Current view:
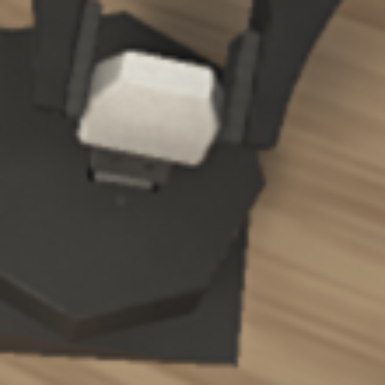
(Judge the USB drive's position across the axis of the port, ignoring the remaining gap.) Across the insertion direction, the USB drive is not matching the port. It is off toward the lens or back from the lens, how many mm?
Toward the lens, 1.9 mm.

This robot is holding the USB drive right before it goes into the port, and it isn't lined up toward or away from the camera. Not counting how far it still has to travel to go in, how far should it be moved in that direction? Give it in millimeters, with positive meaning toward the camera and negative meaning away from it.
-1.9 mm

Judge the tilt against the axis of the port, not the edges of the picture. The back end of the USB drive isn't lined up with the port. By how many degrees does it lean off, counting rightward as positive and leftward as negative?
+3.5°

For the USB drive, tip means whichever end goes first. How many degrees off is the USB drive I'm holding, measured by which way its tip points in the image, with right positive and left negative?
-3.5°
